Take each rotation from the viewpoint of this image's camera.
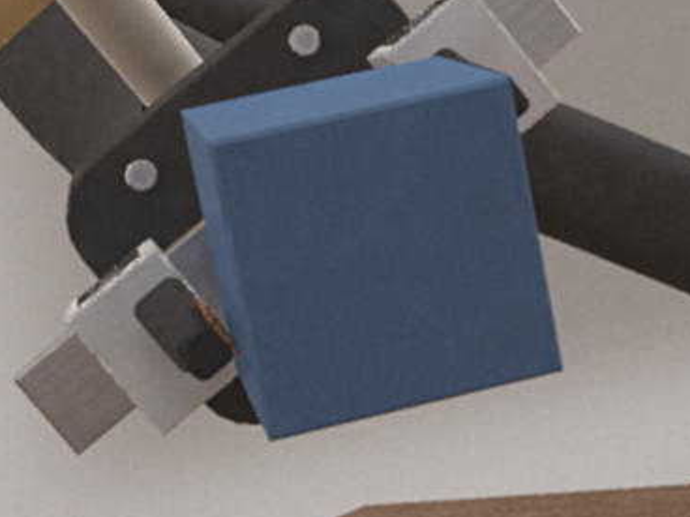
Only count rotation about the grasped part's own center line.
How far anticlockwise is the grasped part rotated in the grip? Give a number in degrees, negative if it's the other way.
-27
